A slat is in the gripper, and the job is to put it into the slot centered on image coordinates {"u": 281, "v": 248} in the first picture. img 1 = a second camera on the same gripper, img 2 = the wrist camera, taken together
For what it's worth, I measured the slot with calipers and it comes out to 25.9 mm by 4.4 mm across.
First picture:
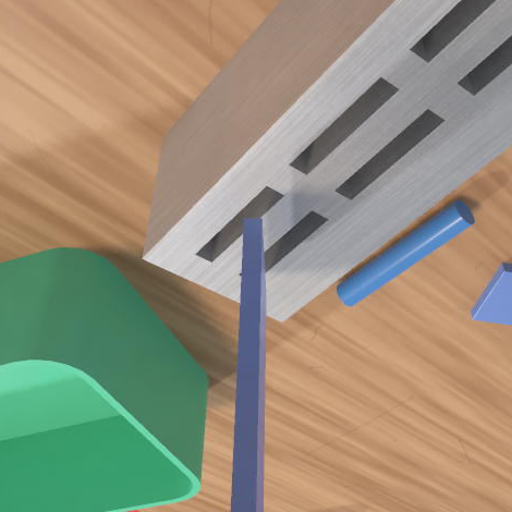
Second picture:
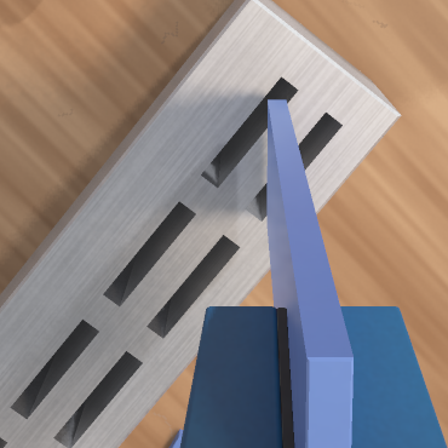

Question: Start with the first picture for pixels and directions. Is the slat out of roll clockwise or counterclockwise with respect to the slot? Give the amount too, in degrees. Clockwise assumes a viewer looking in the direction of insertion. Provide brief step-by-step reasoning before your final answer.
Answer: Across its tip, its midline runs from (247, 260) to (264, 260)
Matched to the slot, that would run from (248, 256) to (262, 263)
So it's rolled about 39° counterclockwise
=> Counterclockwise, 39°

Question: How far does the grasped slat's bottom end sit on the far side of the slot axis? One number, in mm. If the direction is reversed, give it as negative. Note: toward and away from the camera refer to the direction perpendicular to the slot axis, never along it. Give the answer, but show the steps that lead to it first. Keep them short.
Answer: The first picture: tip at (255, 260), slot at (281, 248)
The second picture: tip at (276, 162), slot at (249, 133)
Let g be the gap along the axis, d the offset away from the first picture's camera, and s the offset to the right in the first picture
s ≈ -5.4 mm
In the first picture it looks 2.4 mm out along the axis: 0.75 g + 0.66 d + 0.01 s = 2.4
In the second picture it looks 5.9 mm out along the axis: 0.24 g - 0.97 d - 0.07 s = 5.9
Solving: g = 6.8 mm, d = -4.0 mm
=> -4.0
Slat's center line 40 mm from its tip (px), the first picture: (250, 445)
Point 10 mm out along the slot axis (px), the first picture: (281, 285)
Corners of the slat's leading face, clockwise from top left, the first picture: (243, 217), (262, 217), (266, 297), (250, 298)
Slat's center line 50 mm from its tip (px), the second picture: (291, 264)
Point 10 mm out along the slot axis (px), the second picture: (249, 145)
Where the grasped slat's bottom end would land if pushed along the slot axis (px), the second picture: (275, 153)
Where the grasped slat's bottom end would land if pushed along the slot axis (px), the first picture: (256, 235)

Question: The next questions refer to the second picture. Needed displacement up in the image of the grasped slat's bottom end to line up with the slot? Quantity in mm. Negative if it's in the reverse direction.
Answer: 4.3

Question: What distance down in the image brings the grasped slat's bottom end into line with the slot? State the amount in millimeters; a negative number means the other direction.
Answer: -4.3
